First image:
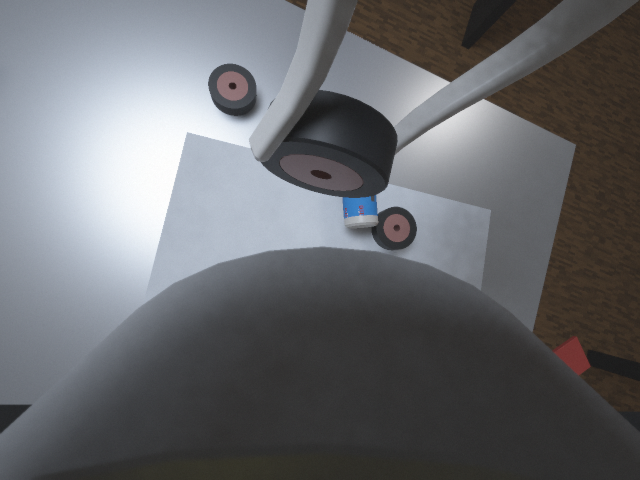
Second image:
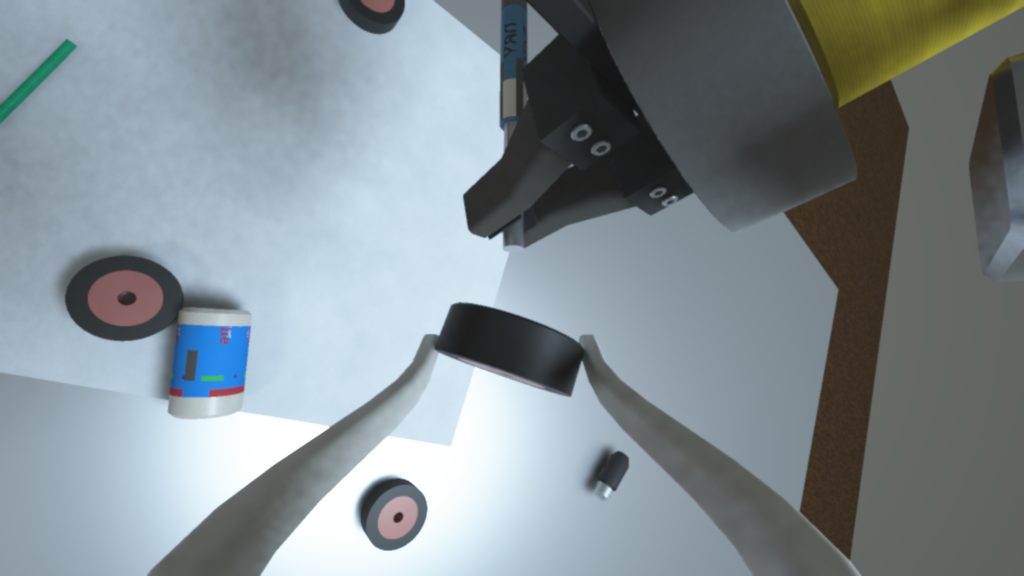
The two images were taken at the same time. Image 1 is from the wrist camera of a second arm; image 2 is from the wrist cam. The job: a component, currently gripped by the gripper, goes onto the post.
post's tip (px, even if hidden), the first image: [323, 252]
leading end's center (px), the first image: [321, 174]
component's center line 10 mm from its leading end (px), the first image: [328, 145]
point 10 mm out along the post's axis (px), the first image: [323, 222]
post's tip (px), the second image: [513, 249]
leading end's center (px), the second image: [517, 327]
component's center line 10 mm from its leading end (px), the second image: [506, 359]
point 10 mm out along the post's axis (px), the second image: [513, 279]
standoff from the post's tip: 24.9 mm
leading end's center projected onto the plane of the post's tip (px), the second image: [517, 249]
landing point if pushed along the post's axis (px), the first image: [319, 253]
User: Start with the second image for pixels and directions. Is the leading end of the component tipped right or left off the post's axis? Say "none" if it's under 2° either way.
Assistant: right
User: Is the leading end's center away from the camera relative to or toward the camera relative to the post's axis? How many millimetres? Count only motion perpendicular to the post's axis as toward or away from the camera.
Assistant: away, 0.2 mm
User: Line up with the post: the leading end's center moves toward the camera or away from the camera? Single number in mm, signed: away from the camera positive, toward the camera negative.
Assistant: -0.2
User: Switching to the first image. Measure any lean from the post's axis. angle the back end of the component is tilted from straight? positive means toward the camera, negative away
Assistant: -14°
